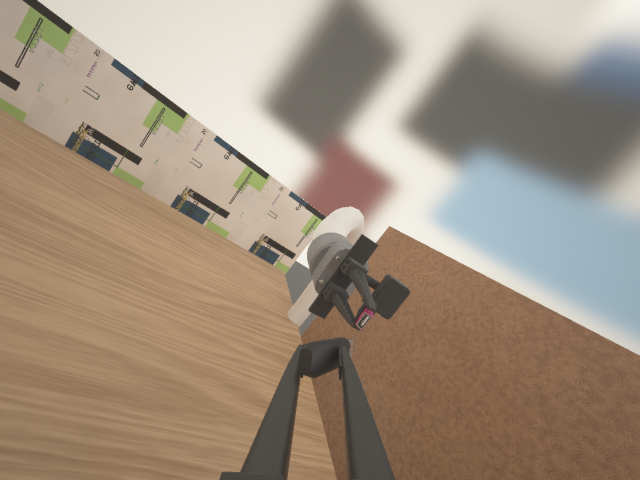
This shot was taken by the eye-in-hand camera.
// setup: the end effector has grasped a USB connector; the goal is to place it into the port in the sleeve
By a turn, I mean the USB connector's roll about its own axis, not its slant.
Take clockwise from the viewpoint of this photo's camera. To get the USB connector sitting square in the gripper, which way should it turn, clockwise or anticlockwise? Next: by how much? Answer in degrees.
7 deg anticlockwise
